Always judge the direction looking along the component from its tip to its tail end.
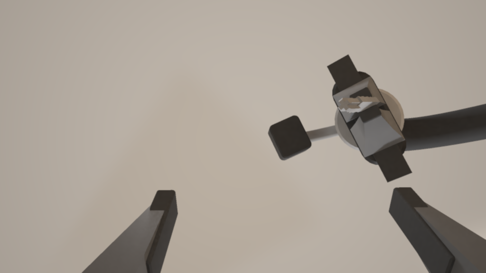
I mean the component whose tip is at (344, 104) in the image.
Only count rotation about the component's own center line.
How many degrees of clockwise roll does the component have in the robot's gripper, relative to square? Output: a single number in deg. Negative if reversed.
-10.5

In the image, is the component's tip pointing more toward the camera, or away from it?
toward
